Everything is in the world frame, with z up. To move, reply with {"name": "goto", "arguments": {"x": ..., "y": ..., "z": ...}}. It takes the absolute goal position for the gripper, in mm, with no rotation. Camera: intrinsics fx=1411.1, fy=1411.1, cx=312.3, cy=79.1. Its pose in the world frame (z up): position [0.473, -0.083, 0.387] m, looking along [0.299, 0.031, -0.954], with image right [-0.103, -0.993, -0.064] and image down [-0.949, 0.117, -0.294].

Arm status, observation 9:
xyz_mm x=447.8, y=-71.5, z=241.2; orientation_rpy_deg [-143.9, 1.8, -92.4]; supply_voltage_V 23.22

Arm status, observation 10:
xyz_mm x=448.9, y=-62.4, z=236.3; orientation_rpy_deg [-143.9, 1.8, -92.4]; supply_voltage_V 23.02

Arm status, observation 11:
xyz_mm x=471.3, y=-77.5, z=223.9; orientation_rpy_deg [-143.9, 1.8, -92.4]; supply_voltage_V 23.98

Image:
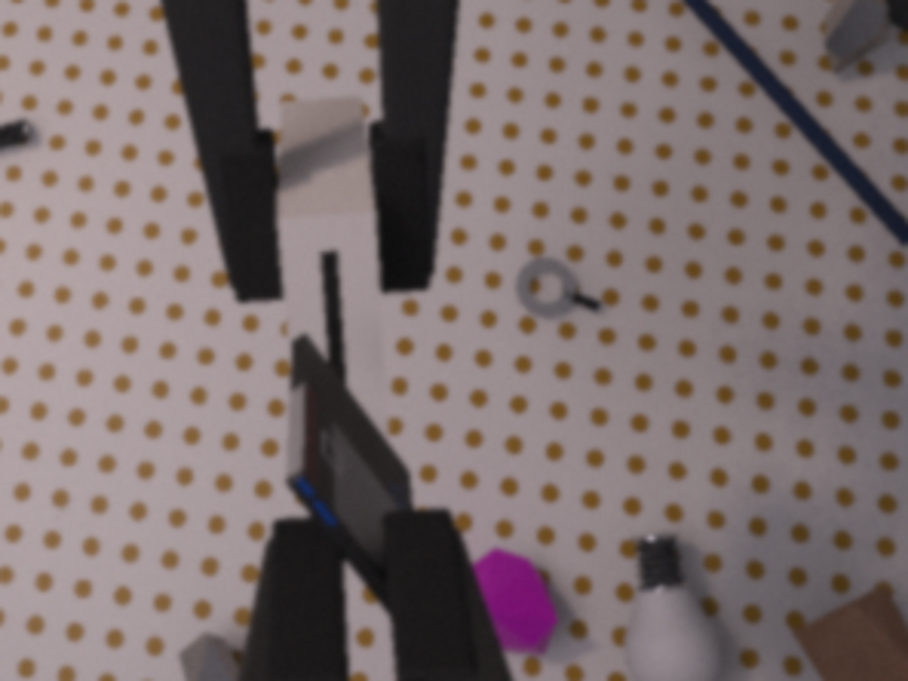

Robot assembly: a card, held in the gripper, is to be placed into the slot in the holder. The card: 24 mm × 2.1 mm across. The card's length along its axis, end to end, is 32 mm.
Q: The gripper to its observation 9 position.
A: {"name": "goto", "arguments": {"x": 447.8, "y": -71.5, "z": 241.2}}
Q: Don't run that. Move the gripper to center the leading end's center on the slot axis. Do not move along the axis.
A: {"name": "goto", "arguments": {"x": 472.7, "y": -75.9, "z": 225.0}}
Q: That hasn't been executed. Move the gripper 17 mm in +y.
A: {"name": "goto", "arguments": {"x": 471.3, "y": -60.5, "z": 223.9}}
